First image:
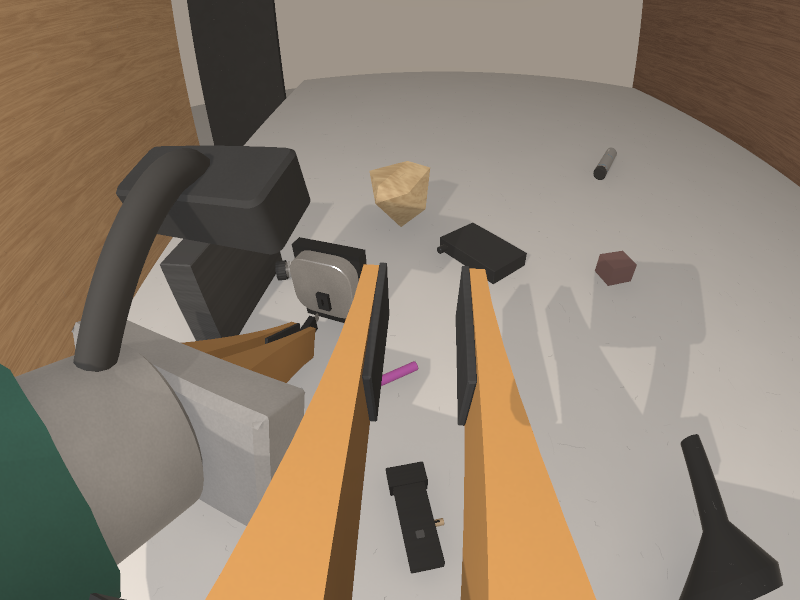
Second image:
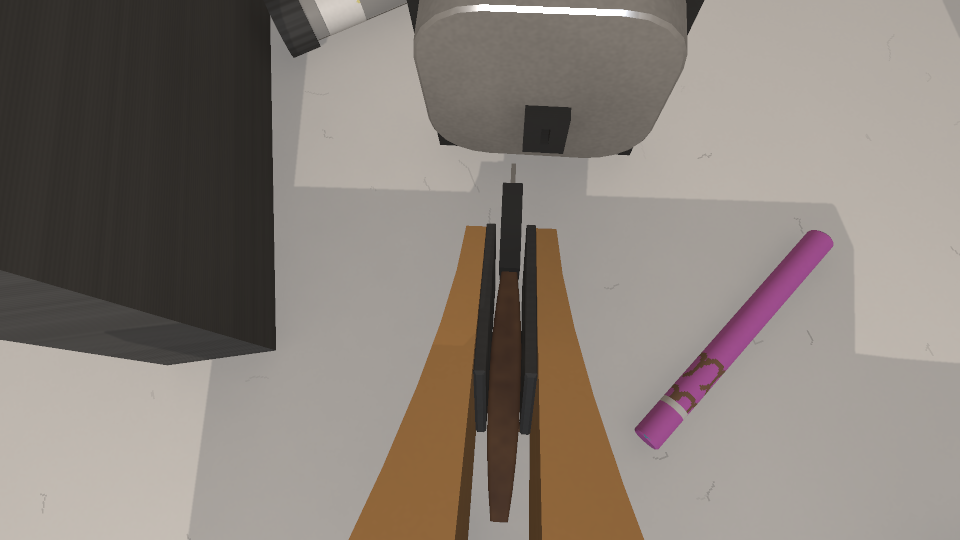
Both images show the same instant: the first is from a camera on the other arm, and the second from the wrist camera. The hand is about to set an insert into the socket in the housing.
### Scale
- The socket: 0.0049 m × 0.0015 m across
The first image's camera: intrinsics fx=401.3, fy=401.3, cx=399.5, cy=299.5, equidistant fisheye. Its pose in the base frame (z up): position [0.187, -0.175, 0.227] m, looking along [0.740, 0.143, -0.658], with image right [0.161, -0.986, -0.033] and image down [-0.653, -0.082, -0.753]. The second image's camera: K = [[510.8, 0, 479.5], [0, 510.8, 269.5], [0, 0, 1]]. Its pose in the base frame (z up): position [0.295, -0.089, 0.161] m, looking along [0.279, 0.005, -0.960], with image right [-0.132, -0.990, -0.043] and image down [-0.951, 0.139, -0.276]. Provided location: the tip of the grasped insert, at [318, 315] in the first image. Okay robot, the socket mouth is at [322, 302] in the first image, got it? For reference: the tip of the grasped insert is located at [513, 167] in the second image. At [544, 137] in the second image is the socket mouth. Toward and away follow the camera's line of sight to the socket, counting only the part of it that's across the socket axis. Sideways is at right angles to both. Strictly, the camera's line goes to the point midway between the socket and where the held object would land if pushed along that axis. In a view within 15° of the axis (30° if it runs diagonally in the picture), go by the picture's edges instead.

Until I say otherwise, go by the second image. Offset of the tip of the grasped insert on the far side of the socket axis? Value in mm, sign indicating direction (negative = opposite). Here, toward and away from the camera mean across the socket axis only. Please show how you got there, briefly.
The second image: tip at [513, 167], socket at [544, 137]
The first image: tip at [318, 315], socket at [322, 302]
Let g be the gap along the axis, d the offset away from the second image's camera, and s the offset to the right in the second image
s ≈ -5.2 mm
In the second image it looks 5.8 mm out along the axis: 0.86 g + 0.51 d + 0.02 s = 5.8
In the first image it looks 2.5 mm across the axis (right is positive): 0.6 d + 0.8 s = 2.5
Solving: g = 0.3 mm, d = 11.1 mm
Answer: 11.1
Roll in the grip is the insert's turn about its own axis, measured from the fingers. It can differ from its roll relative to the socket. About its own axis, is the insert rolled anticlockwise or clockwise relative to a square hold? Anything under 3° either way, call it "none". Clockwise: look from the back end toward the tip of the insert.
none
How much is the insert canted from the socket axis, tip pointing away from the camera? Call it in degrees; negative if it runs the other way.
-2
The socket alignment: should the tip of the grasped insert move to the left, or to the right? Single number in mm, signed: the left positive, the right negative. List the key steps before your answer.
Tip at [513, 167], socket at [544, 137]
Gap along the axis ≈ 0.2 mm
Pushed straight in, it lands at [513, 166]
Its miss has a component of 29.1 px to the left
Scale that way ≈ 5.59 px/mm
Offset = 29.1 / 5.59 = 5.2 mm
Answer: -5.2
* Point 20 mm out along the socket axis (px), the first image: [303, 327]
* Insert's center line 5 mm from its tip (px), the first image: [313, 321]
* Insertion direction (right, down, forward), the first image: [0.37, -0.62, 0.69]
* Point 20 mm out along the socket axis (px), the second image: [538, 249]
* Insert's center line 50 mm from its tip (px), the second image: [502, 443]
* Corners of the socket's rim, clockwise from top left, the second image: [541, 129], [550, 129], [548, 144], [539, 144]
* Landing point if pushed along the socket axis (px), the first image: [318, 315]
